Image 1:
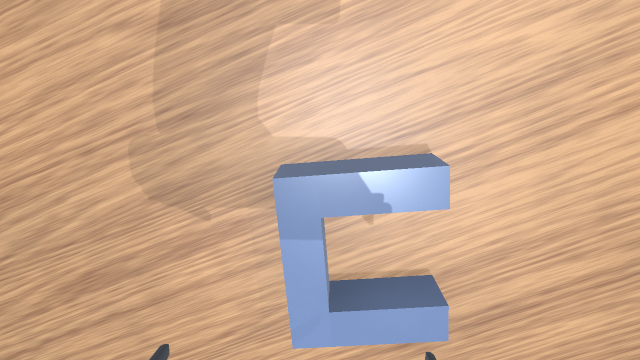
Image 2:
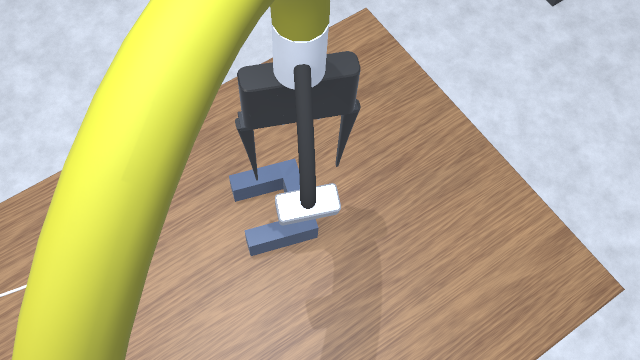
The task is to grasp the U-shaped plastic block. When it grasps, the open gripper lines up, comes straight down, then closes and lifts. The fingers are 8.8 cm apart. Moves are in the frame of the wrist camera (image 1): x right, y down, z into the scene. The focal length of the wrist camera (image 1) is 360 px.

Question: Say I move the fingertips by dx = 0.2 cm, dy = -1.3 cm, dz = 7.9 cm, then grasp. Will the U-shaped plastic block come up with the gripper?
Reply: Yes.
